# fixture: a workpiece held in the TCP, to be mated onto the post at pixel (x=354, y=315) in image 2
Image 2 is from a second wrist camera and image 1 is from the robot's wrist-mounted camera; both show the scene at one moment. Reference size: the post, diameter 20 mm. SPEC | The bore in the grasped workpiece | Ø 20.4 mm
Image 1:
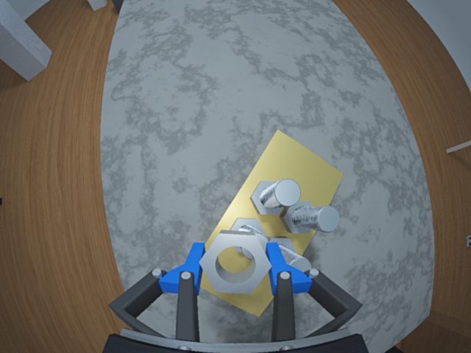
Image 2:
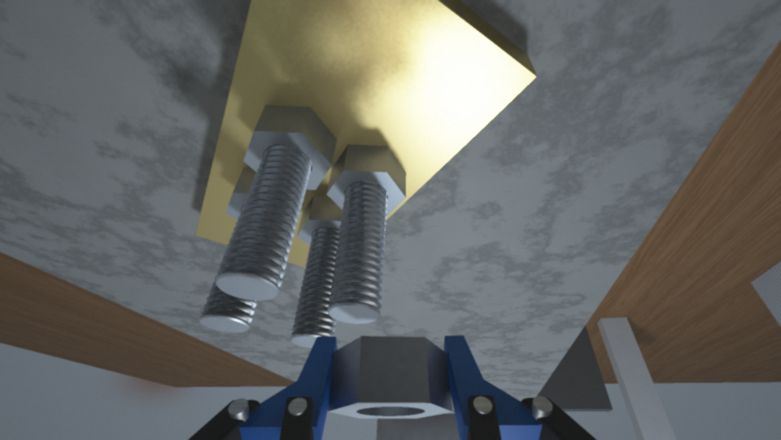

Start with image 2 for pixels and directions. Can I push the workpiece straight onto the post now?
No. Swing the workpiece's back end 2 degrees left, pivoting on its leading end. Move the workpiece 13 mm left and 5 mm farther from the camera. Then slide it straight on.
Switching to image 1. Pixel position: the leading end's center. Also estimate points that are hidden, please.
(235, 256)
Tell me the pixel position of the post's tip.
(255, 246)
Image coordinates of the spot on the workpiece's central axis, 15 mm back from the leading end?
(235, 264)
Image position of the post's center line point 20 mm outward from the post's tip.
(260, 253)
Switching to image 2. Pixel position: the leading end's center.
(390, 351)
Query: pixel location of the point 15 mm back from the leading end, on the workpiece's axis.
(390, 404)
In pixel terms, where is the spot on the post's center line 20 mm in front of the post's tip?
(347, 375)
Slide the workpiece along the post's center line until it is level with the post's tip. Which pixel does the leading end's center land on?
(391, 312)
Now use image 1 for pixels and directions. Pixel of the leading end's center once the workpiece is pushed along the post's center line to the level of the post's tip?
(234, 252)
